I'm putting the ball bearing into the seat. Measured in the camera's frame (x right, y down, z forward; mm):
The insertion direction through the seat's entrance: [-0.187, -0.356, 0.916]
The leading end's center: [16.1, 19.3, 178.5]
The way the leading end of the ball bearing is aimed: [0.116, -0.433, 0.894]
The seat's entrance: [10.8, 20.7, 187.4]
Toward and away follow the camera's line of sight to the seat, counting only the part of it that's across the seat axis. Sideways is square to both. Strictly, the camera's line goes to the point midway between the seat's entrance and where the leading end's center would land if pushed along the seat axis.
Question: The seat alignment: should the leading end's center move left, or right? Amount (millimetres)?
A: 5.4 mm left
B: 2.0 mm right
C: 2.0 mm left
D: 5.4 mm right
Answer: A

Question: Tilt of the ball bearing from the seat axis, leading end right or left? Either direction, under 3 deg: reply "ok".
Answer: Right

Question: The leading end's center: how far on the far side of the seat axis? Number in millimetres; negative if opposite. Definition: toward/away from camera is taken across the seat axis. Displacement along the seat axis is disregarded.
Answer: -2.3
